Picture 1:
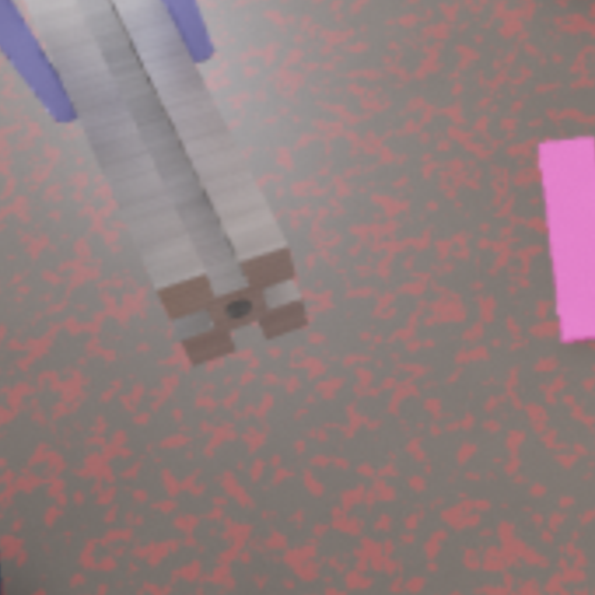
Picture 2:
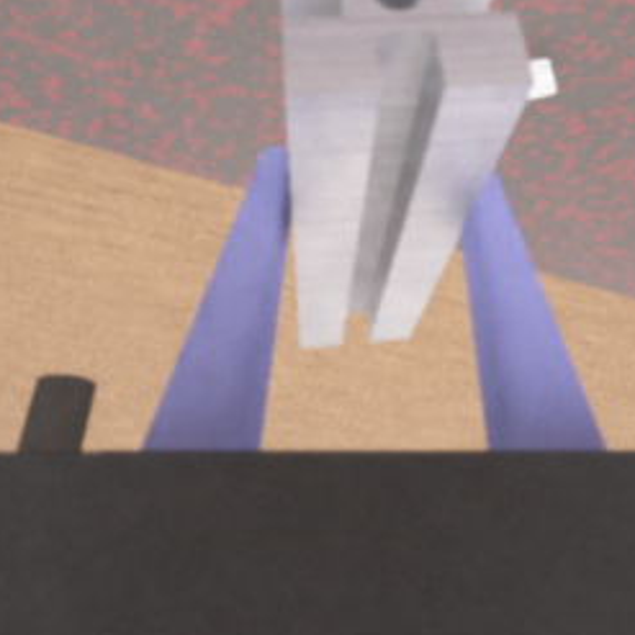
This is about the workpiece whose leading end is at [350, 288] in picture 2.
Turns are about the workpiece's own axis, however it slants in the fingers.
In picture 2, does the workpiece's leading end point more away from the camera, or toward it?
away
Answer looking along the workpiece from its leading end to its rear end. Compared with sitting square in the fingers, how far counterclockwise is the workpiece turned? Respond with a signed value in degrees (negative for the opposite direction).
-6.4
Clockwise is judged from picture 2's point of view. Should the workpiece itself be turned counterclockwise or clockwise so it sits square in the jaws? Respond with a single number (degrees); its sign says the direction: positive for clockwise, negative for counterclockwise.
+6.4
